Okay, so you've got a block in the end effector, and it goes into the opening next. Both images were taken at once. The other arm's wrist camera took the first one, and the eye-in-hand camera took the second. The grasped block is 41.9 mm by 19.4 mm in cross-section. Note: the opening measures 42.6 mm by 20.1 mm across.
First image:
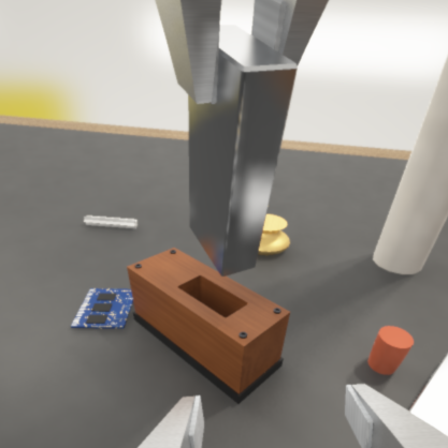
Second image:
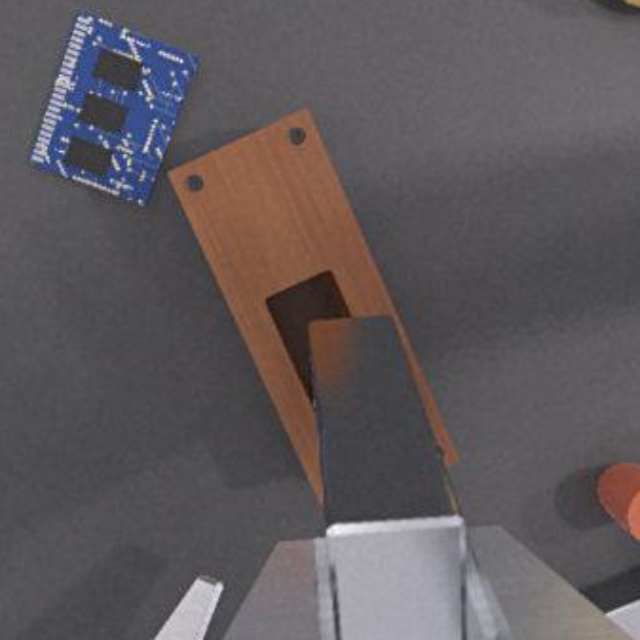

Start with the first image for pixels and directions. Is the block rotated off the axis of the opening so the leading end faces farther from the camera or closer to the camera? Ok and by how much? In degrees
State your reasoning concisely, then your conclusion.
If it were straight, the block would be seen about 63° from end-on
It's seen about 49° from end-on
Its rear end leans 63 - 49 = 14° closer to the camera, so its leading end points farther from the camera
So: Farther, 14°
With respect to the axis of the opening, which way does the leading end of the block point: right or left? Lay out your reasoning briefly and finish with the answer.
Leading end at (221, 246)
50 mm back along its center line: (229, 151)
If it were straight, that would be at (224, 141)
The difference has a component of 5.2 px right
At about 2.39 px/mm, that's 5.2 / 2.39 = 2.2 mm
Its rear end leans asin(2.2 / 50) = 3° that way, so its leading end points left
So: Left
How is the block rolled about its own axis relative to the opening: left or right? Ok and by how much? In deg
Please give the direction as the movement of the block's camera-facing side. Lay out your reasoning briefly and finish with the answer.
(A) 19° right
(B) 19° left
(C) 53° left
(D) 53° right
Across its leading end, its midline runs from (205, 250) to (235, 243)
Matched to the opening, that would run from (209, 254) to (232, 239)
So it's rolled about 19° left
So: B
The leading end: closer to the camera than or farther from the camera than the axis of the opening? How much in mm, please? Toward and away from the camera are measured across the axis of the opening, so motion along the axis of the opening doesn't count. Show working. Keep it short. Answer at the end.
Leading end at (221, 246), opening at (211, 294)
Gap along the axis ≈ 34.4 mm
Pushed straight in, it lands at (219, 298)
Its miss has a component of 3.9 px closer to the camera
Scale that way ≈ 0.98 px/mm
Offset = 3.9 / 0.98 = 4.0 mm
So: Closer, 4.0 mm
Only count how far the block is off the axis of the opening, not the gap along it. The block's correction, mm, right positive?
-4.7 mm
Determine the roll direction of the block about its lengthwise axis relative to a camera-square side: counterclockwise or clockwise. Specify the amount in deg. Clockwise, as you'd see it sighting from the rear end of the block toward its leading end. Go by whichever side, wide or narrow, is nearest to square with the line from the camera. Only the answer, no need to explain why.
Counterclockwise, 29°
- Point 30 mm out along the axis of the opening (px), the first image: (212, 250)
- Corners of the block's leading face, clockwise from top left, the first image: (191, 227), (219, 221), (253, 267), (222, 276)
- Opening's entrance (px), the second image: (328, 354)
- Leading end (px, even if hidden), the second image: (355, 399)
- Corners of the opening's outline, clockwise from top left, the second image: (262, 299), (330, 268), (393, 408), (326, 439)
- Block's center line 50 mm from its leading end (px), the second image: (377, 516)
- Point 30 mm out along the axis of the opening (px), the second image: (341, 374)
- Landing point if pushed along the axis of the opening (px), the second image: (339, 374)
